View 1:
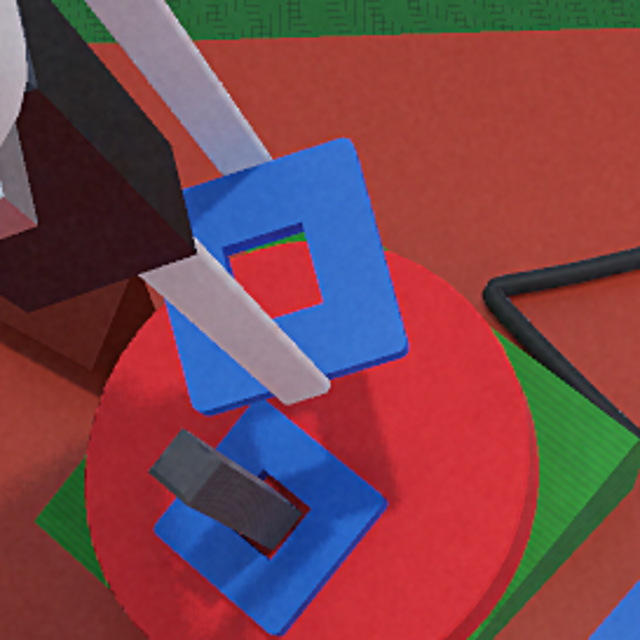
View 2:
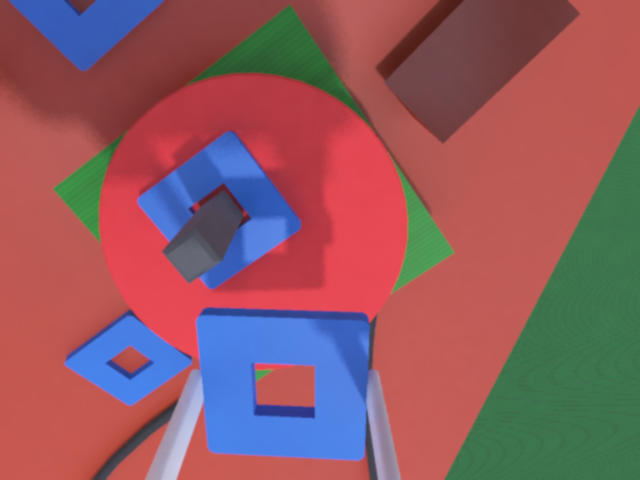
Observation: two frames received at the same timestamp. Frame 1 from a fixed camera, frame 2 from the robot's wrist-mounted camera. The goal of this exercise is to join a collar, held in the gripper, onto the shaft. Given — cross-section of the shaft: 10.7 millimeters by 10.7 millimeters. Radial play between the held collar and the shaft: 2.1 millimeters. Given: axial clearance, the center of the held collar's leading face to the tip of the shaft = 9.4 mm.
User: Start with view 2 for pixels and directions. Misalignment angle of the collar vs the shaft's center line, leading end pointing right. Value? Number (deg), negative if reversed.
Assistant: +4
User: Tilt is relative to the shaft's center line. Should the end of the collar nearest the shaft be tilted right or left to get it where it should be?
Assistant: left
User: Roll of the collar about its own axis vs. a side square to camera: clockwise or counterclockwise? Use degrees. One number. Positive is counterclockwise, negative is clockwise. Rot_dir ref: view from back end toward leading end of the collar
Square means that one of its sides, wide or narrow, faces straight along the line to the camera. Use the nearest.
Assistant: +11
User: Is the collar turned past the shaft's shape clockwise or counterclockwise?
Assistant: clockwise
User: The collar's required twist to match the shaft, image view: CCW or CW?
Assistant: CCW
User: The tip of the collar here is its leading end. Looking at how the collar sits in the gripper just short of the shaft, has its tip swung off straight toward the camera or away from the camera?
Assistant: Its tip has swung 5° toward the camera.
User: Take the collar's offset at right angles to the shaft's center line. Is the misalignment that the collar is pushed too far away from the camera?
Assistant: Yes
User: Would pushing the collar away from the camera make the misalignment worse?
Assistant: Yes
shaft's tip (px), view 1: (181, 464)
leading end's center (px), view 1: (278, 283)
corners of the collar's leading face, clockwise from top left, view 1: (148, 212), (355, 145), (412, 355), (202, 419)
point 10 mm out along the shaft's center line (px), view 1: (158, 451)
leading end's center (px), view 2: (285, 380)
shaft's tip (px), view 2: (190, 258)
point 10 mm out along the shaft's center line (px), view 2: (181, 272)
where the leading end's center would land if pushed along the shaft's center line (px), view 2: (287, 360)
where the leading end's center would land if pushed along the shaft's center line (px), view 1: (295, 302)
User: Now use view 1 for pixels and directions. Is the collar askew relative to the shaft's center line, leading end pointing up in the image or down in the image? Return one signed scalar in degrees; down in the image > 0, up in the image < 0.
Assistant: -4
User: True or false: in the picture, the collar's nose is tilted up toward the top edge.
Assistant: True
